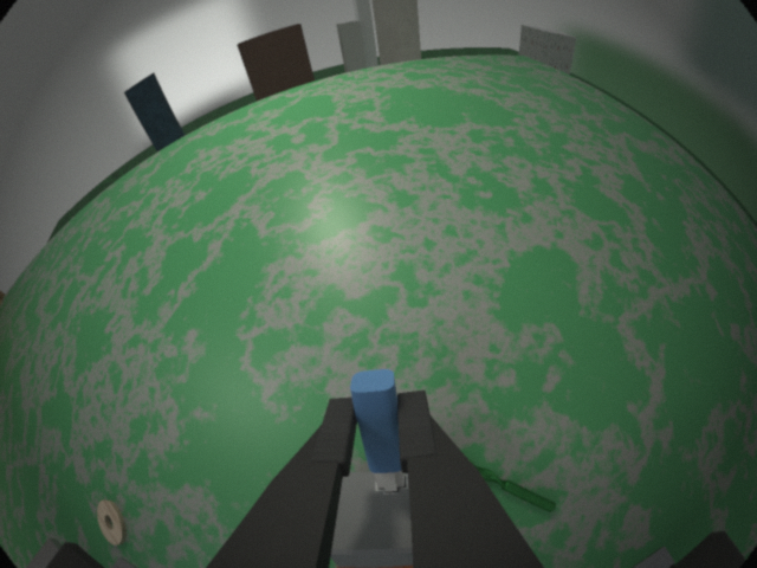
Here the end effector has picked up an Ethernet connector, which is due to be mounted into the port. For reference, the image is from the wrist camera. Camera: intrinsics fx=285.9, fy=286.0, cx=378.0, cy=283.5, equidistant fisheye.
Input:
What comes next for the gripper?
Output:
It's lined up and straight, so slide it straight in.
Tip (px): (391, 482)
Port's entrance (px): (391, 482)
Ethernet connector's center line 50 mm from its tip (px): (375, 395)
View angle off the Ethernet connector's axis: 38 deg
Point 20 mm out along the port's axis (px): (386, 453)
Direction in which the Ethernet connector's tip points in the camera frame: [0.14, 0.97, 0.22]
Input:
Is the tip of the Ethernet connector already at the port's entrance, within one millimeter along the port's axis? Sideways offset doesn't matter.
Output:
Yes
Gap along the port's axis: 0.0 cm
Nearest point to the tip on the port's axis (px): (391, 482)
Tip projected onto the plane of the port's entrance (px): (391, 482)
